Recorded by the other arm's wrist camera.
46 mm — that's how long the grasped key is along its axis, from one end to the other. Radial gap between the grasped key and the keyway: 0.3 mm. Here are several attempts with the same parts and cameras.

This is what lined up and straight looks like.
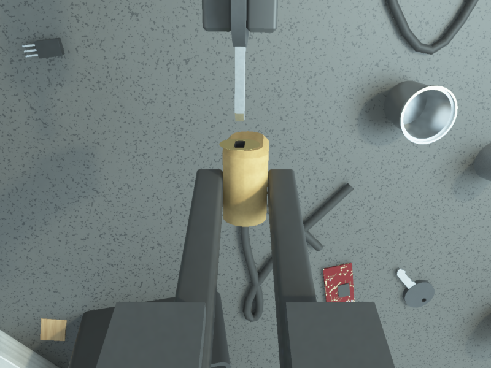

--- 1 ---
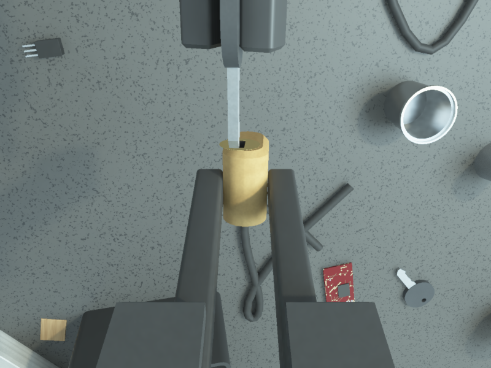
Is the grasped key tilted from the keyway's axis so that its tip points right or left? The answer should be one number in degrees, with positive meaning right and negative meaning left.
1

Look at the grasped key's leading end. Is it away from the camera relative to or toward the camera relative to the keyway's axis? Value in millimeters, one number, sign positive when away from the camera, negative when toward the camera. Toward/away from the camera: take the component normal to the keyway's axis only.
-17

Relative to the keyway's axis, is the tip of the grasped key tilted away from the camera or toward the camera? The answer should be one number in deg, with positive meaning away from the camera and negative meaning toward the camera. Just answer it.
5

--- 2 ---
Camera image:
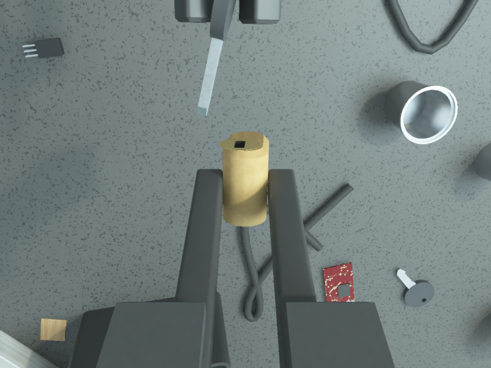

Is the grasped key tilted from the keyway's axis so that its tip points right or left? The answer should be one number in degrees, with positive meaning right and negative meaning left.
-13

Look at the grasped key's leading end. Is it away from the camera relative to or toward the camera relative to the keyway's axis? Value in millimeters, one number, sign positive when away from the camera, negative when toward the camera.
-5

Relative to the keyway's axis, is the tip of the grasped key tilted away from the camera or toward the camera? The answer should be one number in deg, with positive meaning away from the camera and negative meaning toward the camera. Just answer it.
2

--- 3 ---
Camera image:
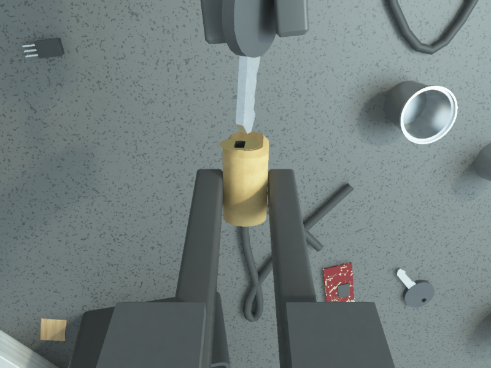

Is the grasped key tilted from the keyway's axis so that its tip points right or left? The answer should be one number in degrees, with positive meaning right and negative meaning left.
-3

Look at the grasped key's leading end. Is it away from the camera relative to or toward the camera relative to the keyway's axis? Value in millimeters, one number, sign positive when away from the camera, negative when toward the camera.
-6

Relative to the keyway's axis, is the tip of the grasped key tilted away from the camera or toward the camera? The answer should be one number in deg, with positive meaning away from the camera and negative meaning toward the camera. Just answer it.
2

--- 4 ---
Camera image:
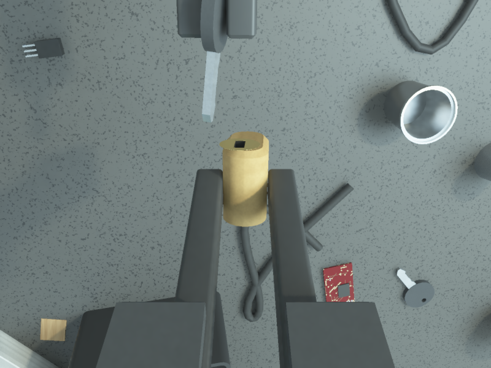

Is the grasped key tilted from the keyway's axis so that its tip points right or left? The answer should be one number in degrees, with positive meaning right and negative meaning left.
-6

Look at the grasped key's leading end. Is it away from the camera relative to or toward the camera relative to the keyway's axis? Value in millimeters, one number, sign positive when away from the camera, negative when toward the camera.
7

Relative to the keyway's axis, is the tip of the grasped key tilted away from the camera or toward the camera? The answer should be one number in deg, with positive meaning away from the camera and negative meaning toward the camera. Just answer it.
1

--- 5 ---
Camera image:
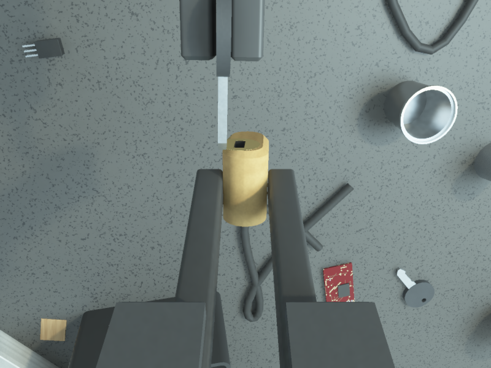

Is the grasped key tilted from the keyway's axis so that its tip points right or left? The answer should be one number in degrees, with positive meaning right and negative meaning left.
-1

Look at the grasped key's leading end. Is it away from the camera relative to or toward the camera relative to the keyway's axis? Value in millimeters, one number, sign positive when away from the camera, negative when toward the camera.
-6

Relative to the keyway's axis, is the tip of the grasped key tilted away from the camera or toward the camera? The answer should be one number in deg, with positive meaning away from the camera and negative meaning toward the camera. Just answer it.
2

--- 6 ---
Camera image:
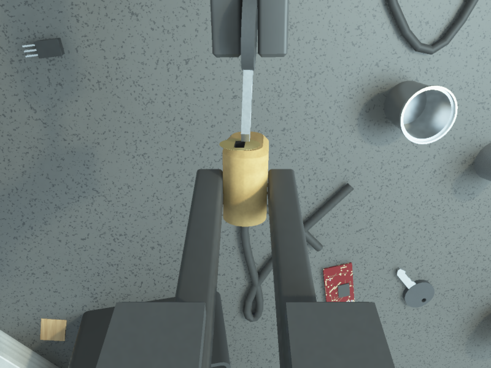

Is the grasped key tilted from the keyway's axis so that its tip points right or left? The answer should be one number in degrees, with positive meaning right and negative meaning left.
-2

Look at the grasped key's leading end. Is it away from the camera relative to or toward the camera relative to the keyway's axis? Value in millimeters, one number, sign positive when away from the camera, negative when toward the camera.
1

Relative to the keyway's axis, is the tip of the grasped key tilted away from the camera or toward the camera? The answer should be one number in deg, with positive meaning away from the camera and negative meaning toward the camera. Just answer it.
-2
